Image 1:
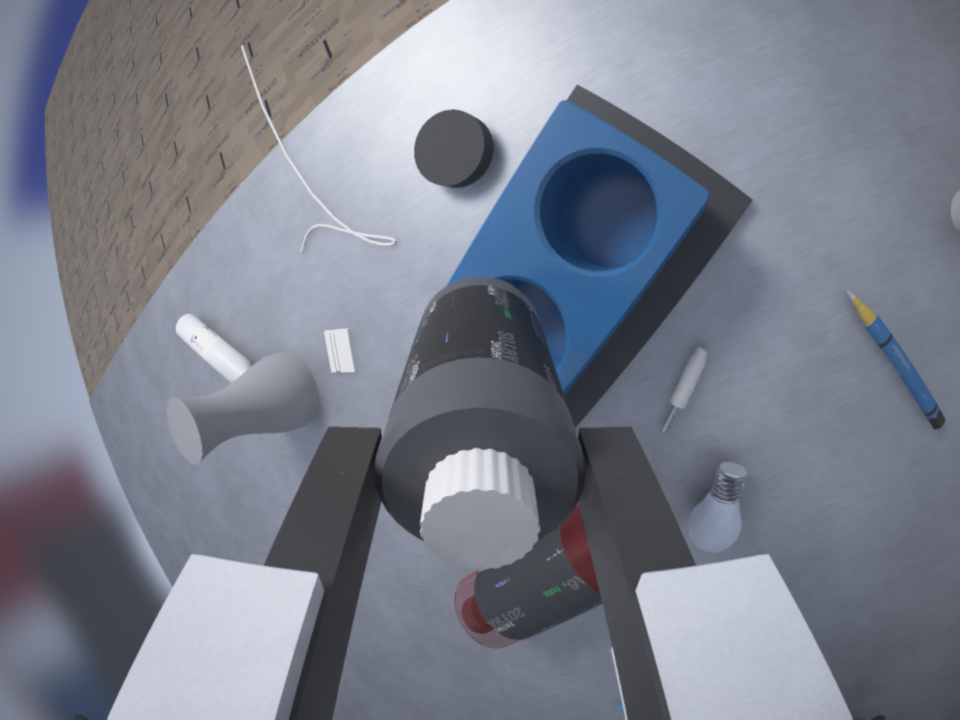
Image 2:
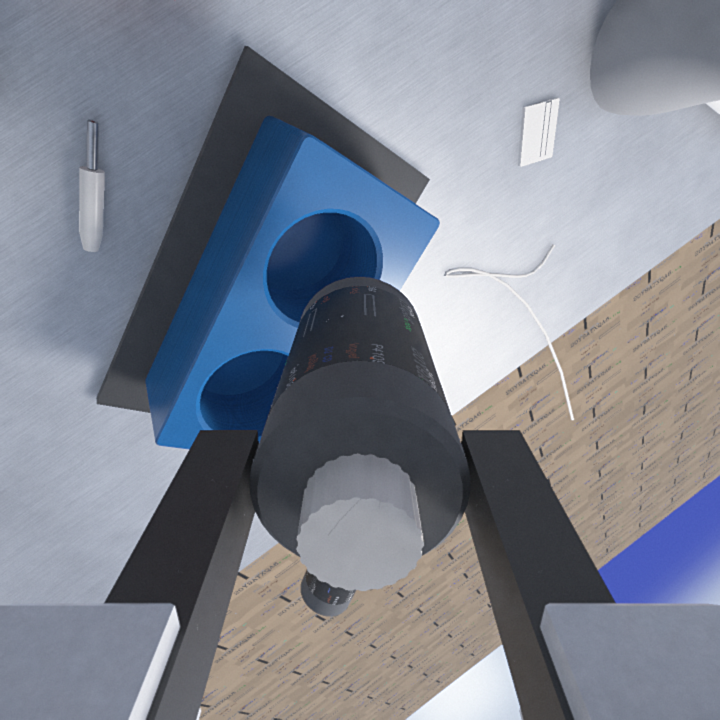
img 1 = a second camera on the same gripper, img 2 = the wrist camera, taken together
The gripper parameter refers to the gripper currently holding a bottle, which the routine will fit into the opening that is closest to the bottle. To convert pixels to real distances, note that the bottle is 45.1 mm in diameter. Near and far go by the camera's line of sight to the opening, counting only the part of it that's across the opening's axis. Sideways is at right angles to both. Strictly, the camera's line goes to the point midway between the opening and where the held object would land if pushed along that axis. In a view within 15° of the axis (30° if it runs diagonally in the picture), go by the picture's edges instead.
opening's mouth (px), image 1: (511, 335)
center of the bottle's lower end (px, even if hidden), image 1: (479, 333)
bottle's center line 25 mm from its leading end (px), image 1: (479, 361)
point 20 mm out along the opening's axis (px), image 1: (493, 344)
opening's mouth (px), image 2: (326, 273)
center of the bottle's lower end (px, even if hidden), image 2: (360, 334)
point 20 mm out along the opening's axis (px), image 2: (345, 293)
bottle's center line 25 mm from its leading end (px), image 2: (360, 364)
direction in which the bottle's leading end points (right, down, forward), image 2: [0.00, -0.43, 0.90]
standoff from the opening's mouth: 38.1 mm
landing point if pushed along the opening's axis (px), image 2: (322, 292)
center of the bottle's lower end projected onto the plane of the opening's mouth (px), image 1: (516, 318)
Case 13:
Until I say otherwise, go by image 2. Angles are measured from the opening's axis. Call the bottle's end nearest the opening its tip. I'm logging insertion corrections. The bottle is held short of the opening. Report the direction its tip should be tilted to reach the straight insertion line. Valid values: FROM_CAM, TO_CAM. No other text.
TO_CAM
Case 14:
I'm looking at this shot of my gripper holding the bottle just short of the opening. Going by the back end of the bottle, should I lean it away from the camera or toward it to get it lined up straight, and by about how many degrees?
Away from the camera, 24°
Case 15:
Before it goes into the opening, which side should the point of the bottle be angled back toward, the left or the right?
It should be angled back toward the left.
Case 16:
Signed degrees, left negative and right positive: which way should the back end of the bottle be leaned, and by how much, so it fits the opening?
+14°
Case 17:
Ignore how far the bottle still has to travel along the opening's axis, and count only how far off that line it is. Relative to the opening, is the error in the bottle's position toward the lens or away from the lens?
Away from the lens
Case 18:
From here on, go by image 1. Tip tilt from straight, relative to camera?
18° away from the camera.
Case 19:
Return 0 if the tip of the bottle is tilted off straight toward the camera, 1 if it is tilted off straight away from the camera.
1
